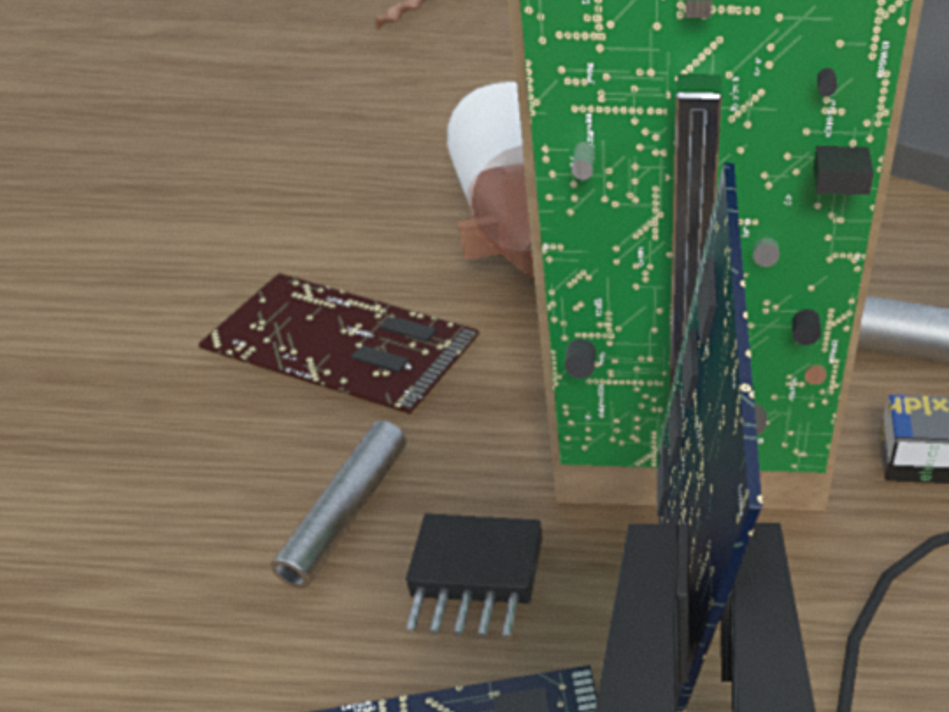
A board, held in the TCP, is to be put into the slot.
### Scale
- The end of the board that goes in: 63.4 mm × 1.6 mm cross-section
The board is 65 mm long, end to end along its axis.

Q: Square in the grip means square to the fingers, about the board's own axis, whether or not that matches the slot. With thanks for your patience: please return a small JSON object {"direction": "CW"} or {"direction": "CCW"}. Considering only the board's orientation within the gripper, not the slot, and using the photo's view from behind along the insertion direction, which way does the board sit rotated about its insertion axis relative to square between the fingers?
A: {"direction": "CW"}
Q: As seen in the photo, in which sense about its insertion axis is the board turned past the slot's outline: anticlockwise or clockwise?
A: clockwise
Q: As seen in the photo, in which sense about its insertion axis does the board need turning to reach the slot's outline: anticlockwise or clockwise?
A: anticlockwise
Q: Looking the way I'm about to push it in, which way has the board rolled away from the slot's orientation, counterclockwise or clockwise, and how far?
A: Clockwise, 8.3°.
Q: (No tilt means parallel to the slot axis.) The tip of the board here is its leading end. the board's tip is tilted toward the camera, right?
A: yes
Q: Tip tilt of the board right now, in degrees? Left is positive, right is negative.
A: +2.4°
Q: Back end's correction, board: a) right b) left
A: b
